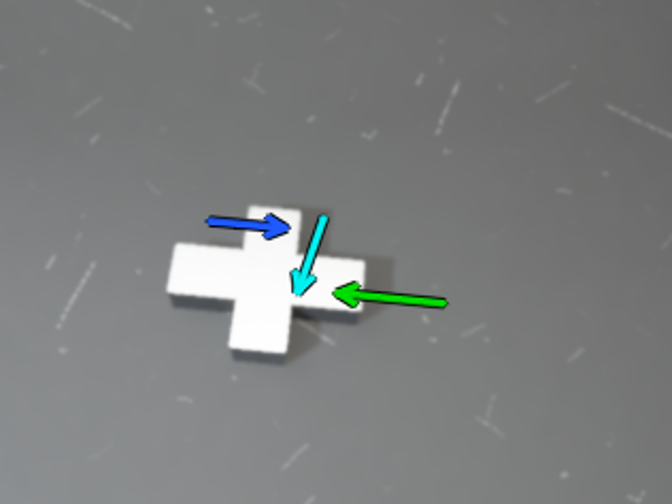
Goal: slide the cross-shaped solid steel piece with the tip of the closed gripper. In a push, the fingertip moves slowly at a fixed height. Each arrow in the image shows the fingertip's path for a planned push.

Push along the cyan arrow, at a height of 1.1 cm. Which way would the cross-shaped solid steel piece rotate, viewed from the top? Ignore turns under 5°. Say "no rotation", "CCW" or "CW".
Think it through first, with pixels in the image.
The push goes from (323, 218) to (298, 291).
In the image, it goes mostly down.
The center of mass is at (267, 285).
The push's line passes right of the center of mass.
Pushing down, right of the center of mass, turns it clockwise.
Answer: CW
